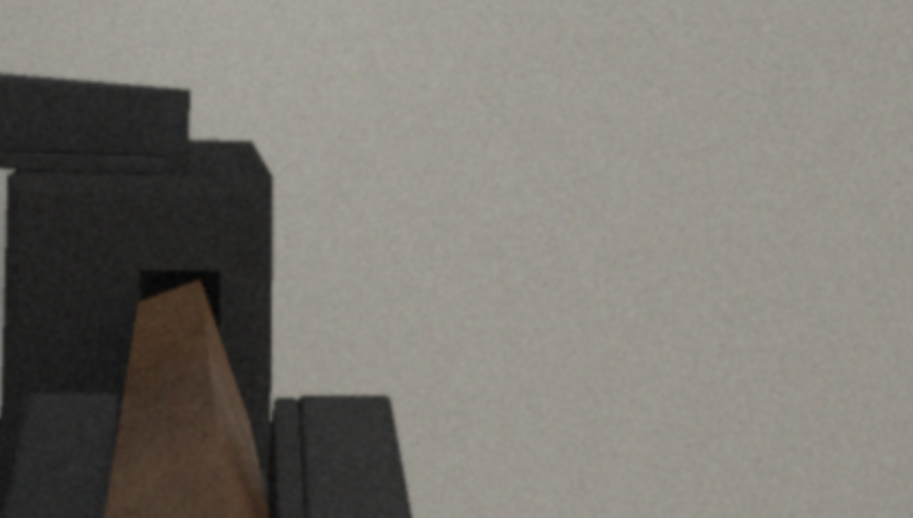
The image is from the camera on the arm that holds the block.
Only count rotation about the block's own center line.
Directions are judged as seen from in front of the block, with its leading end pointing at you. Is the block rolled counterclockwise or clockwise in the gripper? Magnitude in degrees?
20° clockwise
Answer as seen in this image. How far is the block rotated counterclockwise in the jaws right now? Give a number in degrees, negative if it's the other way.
20
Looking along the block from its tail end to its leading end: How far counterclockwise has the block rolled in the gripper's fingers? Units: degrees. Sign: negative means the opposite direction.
20
